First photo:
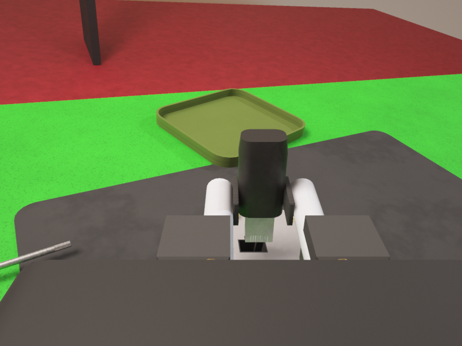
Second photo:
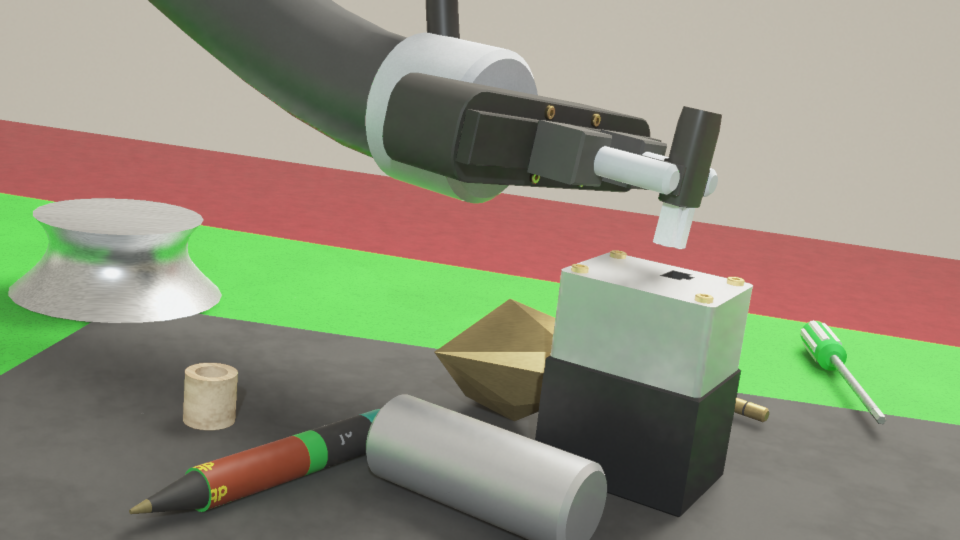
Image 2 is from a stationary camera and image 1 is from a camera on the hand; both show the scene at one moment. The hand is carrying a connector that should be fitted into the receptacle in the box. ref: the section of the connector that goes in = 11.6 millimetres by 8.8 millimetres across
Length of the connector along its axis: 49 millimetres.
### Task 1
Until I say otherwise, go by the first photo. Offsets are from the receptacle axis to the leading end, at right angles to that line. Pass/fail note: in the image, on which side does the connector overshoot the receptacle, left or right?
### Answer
Right
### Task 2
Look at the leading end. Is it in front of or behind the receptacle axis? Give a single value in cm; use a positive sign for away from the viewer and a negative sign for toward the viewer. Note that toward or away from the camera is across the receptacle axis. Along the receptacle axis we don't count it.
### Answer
-0.4
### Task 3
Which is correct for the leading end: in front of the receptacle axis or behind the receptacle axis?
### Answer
In front
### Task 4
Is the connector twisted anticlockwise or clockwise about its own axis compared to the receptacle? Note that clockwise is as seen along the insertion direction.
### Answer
Clockwise
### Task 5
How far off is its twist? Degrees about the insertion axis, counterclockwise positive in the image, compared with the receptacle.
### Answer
-6
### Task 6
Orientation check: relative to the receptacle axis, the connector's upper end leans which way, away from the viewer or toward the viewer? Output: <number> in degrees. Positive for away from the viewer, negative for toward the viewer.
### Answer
2
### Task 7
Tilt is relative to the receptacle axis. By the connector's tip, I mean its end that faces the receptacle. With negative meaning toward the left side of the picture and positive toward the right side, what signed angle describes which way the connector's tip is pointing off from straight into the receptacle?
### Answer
+7°
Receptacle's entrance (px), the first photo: (252, 245)
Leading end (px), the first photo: (258, 237)
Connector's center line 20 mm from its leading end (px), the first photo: (260, 200)
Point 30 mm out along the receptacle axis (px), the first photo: (263, 195)
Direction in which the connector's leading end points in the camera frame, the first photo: [0.00, 0.85, 0.53]
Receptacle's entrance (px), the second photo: (676, 275)
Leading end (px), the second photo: (668, 244)
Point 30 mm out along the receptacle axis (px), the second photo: (689, 193)
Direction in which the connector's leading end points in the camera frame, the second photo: [-0.22, 0.96, 0.19]
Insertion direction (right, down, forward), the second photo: [-0.11, 0.96, 0.25]
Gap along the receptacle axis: 1.0 cm
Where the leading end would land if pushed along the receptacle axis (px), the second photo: (663, 272)
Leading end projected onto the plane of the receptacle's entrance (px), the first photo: (254, 253)
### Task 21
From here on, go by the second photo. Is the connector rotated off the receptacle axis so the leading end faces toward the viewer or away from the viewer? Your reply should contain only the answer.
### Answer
Toward
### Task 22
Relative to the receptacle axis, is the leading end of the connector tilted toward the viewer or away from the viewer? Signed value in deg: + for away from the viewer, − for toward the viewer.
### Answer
-4
